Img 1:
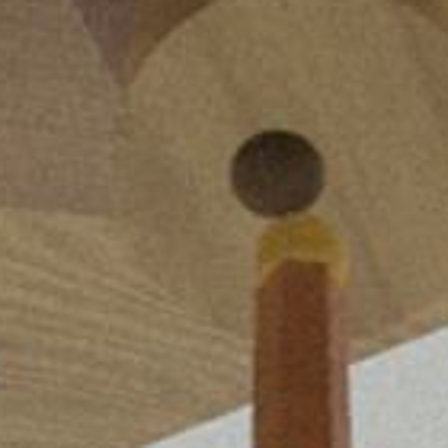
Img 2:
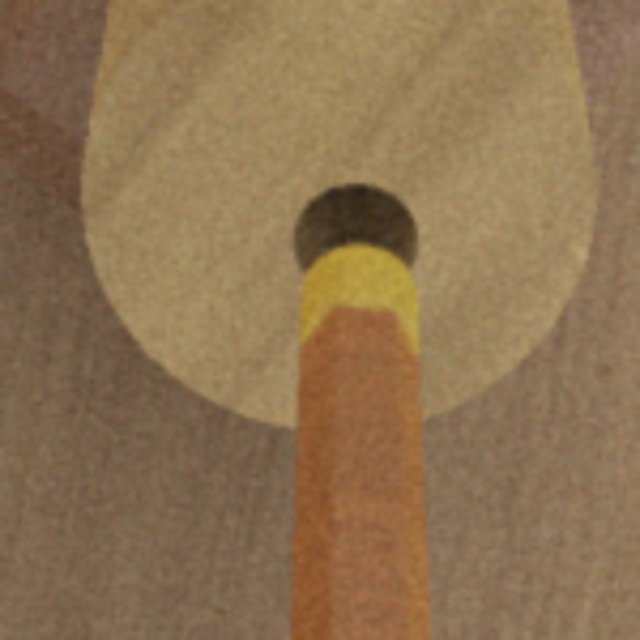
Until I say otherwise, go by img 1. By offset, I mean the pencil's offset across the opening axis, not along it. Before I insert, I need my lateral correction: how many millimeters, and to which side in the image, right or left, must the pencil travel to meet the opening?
2.7 mm, left
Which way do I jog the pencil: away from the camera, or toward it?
toward
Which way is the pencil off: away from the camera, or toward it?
away
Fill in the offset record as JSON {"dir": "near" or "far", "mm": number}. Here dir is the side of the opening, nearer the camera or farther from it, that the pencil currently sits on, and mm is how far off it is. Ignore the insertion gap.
{"dir": "far", "mm": 1.7}
